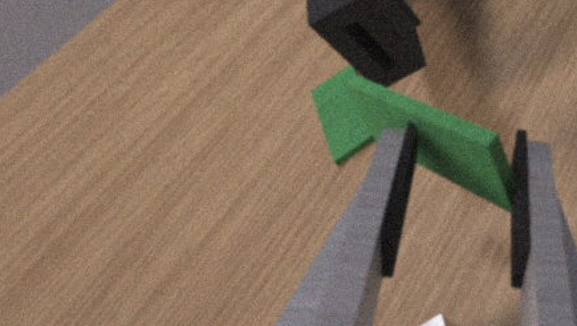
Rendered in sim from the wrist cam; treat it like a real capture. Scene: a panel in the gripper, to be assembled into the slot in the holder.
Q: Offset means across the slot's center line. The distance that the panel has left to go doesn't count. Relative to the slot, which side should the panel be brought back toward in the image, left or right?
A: Right

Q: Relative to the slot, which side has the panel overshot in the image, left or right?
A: Left

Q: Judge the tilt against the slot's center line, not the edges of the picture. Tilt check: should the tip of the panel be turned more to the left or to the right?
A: right

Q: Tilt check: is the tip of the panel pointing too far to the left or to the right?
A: left

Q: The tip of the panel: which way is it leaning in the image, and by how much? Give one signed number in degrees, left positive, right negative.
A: 32°

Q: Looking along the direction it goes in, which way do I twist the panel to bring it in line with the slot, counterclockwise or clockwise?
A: Twist it 15° counterclockwise.

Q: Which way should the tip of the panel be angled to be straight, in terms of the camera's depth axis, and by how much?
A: Toward the camera, 22°

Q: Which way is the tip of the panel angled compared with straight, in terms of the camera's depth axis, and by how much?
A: Away from the camera, 22°

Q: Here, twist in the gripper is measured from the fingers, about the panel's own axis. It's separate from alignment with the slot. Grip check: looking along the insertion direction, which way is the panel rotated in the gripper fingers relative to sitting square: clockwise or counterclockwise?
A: Counterclockwise

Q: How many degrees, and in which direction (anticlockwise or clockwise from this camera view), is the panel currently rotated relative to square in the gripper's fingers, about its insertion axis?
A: 32°, anticlockwise

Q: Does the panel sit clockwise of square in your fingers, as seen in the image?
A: No
